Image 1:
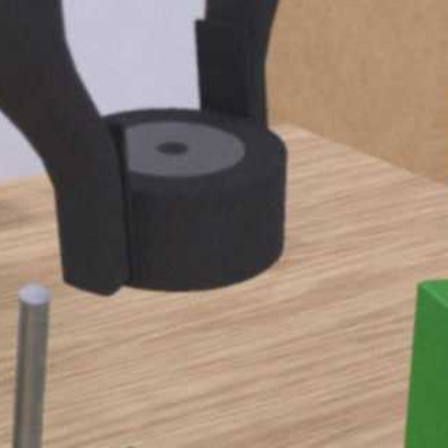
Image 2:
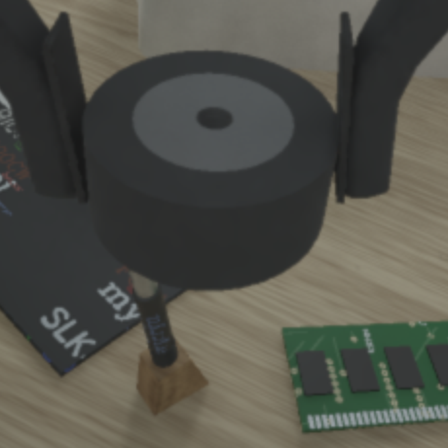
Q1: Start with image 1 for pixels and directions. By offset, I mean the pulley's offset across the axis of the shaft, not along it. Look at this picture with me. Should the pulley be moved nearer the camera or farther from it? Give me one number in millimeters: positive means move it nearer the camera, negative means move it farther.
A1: +10.1 mm
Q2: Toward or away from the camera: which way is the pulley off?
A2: Away from the camera
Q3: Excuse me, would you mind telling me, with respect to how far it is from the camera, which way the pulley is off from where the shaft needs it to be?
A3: Too far from the camera
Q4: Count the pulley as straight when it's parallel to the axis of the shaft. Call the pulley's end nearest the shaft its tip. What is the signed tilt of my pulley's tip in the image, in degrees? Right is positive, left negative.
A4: 4°
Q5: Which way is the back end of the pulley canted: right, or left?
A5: It's canted left.
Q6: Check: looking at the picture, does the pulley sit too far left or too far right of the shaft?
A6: Too far right
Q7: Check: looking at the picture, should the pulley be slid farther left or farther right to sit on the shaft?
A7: Farther left
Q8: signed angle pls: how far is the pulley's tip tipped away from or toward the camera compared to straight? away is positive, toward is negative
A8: -10°
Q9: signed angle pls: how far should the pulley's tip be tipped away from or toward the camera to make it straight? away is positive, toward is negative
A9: +10°
